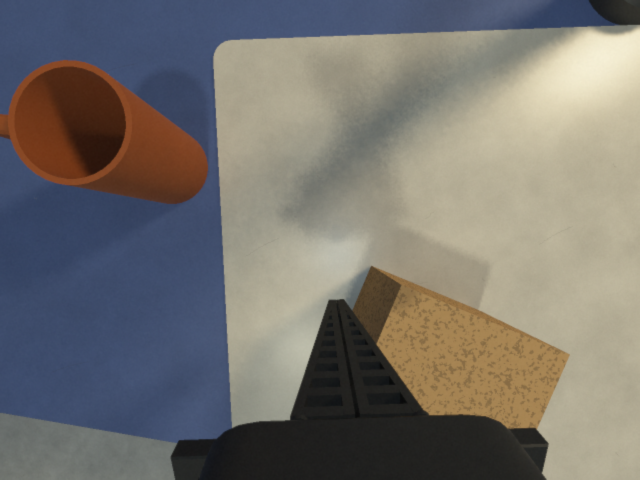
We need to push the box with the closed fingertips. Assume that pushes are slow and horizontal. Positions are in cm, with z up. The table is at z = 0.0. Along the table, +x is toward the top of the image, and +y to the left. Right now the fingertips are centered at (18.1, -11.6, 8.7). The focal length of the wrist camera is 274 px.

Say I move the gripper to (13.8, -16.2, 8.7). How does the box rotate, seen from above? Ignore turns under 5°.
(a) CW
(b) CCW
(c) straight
b

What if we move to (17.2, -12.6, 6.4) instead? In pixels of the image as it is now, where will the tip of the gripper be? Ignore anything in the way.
(347, 309)

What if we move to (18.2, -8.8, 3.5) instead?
(298, 286)

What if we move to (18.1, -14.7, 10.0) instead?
(388, 310)

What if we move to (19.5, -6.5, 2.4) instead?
(272, 269)

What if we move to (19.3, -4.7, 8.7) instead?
(226, 285)

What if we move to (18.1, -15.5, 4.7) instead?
(382, 291)

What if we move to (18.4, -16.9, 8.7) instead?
(418, 300)

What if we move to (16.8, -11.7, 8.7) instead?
(336, 324)
